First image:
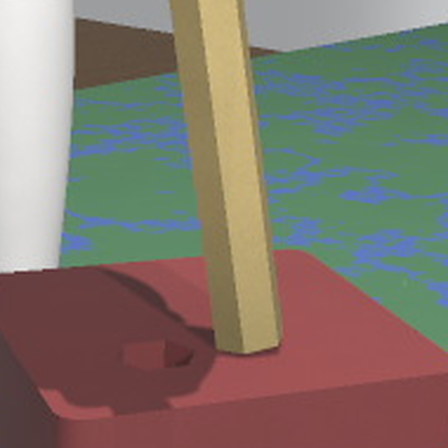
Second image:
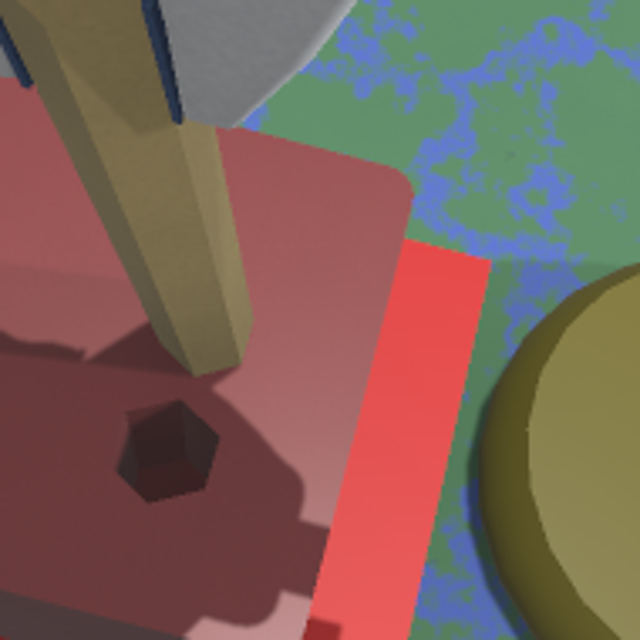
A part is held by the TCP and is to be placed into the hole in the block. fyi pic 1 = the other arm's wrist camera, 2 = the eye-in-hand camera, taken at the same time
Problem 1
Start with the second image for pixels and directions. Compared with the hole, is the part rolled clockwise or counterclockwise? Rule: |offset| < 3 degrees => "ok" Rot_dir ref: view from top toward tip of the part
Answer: ok
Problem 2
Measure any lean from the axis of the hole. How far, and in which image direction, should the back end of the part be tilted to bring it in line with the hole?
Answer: 5.6° to the right
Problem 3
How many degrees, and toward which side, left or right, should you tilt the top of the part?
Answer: 5.6 degrees, right
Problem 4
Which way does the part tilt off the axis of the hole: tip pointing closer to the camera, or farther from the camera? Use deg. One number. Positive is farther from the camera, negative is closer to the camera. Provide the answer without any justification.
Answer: +6.3
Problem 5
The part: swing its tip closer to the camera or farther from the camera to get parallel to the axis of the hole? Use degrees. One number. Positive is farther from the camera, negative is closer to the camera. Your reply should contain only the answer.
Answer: -6.3
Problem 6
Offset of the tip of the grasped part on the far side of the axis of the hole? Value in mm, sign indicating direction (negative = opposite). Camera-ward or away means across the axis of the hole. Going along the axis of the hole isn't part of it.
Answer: +16.3
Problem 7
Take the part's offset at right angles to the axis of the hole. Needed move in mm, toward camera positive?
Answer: 16.3 mm
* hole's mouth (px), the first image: (155, 354)
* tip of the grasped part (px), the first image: (250, 340)
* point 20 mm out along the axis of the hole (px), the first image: (156, 248)
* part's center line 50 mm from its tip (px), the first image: (215, 72)
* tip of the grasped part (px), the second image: (207, 332)
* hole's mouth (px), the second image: (164, 450)
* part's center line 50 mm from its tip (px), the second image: (153, 171)
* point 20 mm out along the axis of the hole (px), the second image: (156, 395)
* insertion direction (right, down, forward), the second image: [-0.09, 0.32, 0.94]
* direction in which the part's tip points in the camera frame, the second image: [0.00, 0.20, 0.98]
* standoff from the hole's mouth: 1.1 mm
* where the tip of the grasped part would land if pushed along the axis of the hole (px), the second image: (207, 335)
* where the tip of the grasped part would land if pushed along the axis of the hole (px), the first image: (250, 346)
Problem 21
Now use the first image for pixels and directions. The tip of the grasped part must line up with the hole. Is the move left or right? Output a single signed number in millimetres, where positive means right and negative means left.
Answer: -17.1
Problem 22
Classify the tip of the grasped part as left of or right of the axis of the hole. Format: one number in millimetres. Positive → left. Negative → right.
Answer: -17.1
